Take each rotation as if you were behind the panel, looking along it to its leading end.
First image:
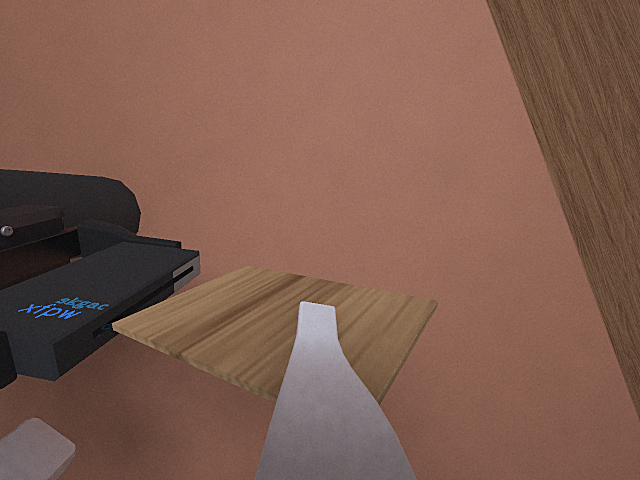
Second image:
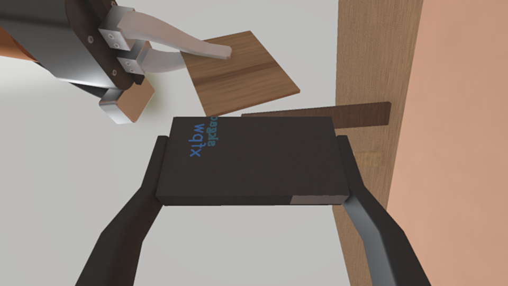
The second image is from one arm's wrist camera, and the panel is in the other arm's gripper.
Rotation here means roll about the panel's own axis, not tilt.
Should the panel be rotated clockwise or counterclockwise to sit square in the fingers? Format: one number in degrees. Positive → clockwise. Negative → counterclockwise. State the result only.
3

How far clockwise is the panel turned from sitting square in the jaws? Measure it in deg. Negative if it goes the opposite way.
-3

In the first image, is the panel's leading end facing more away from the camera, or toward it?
Away
